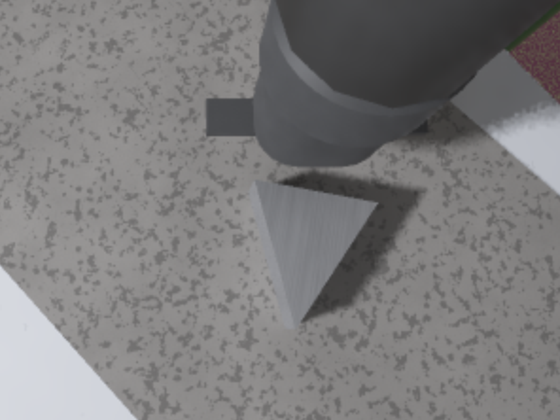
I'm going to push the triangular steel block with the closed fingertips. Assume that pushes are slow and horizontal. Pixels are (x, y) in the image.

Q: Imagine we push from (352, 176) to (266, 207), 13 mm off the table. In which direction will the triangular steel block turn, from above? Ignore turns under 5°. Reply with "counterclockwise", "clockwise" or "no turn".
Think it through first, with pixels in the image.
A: In the image, it goes mostly left.
The center of mass is at (303, 239).
The push's line passes above the center of mass.
Pushing left, above the center of mass, turns it counterclockwise.
Answer: counterclockwise
